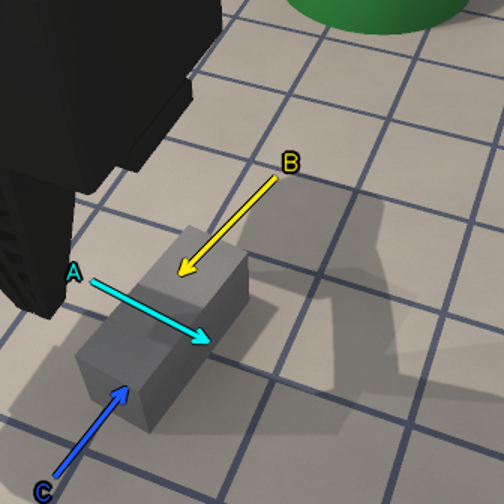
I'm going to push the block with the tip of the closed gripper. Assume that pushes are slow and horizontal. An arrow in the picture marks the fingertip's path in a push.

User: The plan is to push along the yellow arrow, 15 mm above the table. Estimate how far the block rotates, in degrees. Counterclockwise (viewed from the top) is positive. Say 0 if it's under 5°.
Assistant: 9
